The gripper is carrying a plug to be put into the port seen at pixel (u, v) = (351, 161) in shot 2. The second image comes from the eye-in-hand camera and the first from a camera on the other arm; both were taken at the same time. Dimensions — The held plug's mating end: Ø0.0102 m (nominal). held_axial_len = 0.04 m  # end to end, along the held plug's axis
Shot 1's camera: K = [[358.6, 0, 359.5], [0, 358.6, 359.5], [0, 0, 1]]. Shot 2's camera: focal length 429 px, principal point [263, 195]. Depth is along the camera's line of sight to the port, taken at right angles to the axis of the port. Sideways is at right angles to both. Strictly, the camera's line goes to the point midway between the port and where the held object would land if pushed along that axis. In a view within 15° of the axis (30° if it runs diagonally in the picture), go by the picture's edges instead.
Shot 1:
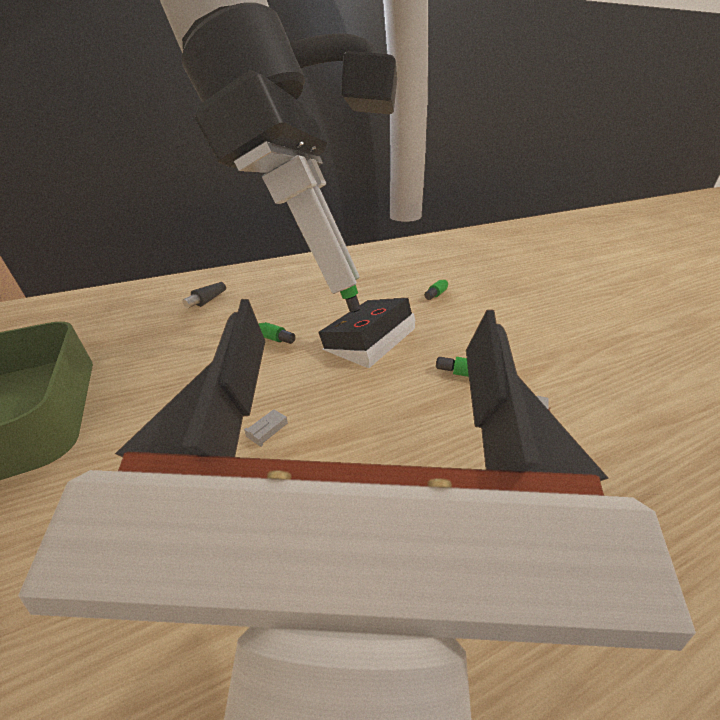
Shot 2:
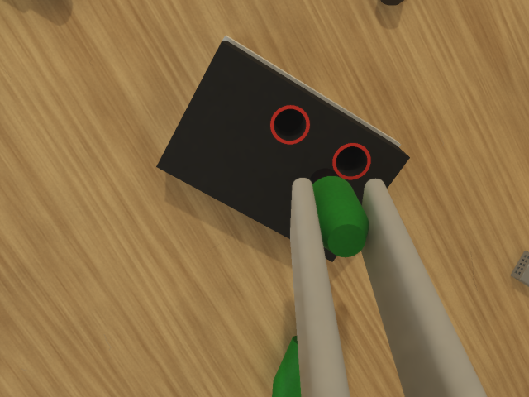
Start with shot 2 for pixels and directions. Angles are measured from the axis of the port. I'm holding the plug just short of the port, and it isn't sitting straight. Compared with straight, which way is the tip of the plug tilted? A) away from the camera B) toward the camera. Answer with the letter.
B
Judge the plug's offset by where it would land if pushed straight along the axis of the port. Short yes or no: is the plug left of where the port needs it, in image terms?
Yes
